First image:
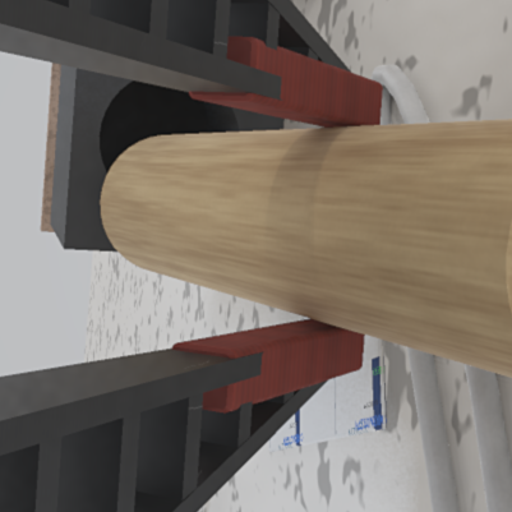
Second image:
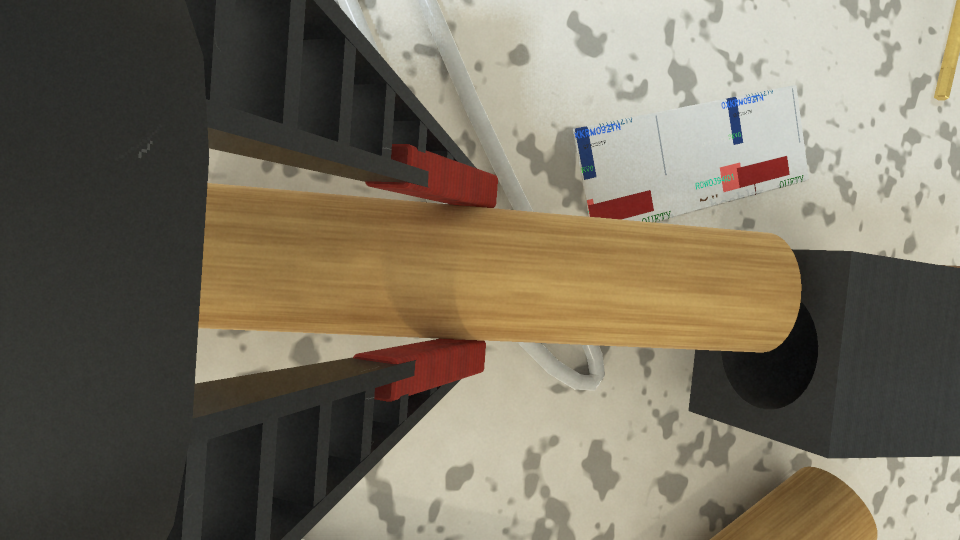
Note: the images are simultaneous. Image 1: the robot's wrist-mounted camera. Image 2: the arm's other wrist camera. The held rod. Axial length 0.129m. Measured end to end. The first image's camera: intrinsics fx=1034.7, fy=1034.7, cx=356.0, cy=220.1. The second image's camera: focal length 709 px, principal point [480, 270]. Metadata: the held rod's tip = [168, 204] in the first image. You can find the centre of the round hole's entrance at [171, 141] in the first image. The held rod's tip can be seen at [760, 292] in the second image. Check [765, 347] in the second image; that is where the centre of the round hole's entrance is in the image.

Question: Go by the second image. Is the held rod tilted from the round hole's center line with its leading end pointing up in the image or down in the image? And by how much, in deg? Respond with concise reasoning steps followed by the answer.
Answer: Leading end at [760, 292]
50 mm back along its center line: [562, 279]
If it were straight, that would be at [583, 271]
The difference has a component of 7.7 px down in the image
At about 4.66 px/mm, that's 7.7 / 4.66 = 1.7 mm
Its back end leans asin(1.7 / 50) = 2° that way, so its leading end points up in the image
Answer: Up, 2°
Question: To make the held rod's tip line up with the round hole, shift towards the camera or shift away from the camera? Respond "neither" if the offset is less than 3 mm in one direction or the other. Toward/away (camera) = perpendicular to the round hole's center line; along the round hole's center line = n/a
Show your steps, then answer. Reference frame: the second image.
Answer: Leading end at [760, 292], round hole at [765, 347]
Gap along the axis ≈ 3.9 mm
Pushed straight in, it lands at [772, 293]
Its miss has a component of 2.4 px towards the camera
Scale that way ≈ 3.3 px/mm
Offset = 2.4 / 3.3 = 0.7 mm
Answer: neither
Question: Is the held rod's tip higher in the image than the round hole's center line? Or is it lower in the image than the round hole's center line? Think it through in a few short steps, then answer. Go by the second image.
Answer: Leading end at [760, 292], round hole at [765, 347]
Gap along the axis ≈ 3.9 mm
Pushed straight in, it lands at [772, 293]
Its miss has a component of 53.9 px up in the image
Scale that way ≈ 4.17 px/mm
Offset = 53.9 / 4.17 = 12.9 mm
Answer: Higher
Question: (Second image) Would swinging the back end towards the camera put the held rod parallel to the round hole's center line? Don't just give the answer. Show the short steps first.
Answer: If it were straight, the held rod would be seen about 44° from end-on
It's seen about 55° from end-on
Its back end leans 55 - 44 = 11° away from the camera, so its leading end points towards the camera
Answer: Yes
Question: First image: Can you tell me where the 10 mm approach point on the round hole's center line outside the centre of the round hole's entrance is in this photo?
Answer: [179, 142]
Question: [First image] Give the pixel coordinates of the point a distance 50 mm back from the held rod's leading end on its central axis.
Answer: [273, 217]
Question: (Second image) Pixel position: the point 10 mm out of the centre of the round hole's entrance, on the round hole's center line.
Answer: [734, 344]
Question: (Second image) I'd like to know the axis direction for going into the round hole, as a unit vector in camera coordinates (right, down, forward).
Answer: [0.90, 0.10, 0.42]
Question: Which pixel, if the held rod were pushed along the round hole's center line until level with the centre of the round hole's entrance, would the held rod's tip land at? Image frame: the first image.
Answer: [165, 203]
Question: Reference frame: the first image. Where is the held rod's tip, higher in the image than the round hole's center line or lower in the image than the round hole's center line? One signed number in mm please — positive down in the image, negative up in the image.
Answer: 12.9
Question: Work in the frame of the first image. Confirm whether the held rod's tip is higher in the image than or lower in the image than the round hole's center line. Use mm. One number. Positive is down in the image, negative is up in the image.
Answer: 12.9
